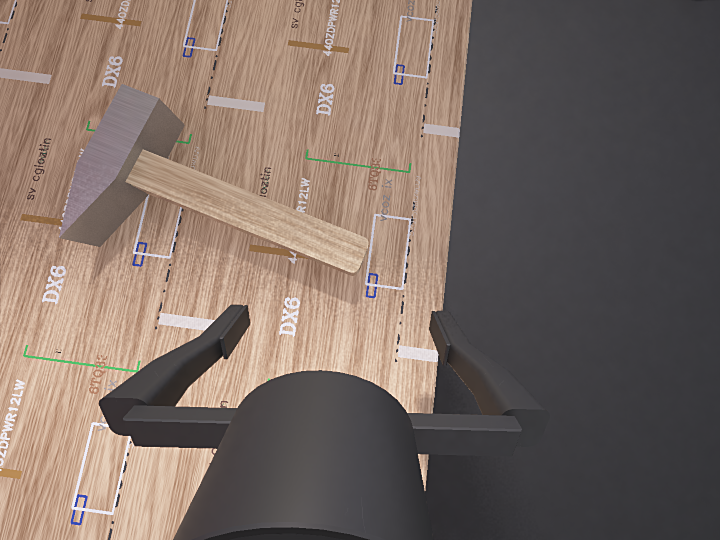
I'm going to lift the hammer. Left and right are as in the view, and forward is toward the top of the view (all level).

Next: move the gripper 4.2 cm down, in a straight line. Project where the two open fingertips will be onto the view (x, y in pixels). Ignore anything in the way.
(271, 312) and (415, 316)

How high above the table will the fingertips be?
1.6 cm

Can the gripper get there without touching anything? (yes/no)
yes

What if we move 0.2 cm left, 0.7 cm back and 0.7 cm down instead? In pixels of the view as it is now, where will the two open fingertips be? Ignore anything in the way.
(249, 325) and (423, 330)

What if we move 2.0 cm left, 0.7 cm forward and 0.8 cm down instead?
(222, 302) and (394, 307)

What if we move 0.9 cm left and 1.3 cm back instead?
(232, 336) and (414, 341)

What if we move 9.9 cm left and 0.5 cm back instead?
(77, 323) and (260, 329)

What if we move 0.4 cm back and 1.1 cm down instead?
(256, 320) and (425, 325)

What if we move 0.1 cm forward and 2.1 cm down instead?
(261, 312) and (421, 317)

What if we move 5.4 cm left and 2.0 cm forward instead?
(160, 281) and (338, 286)
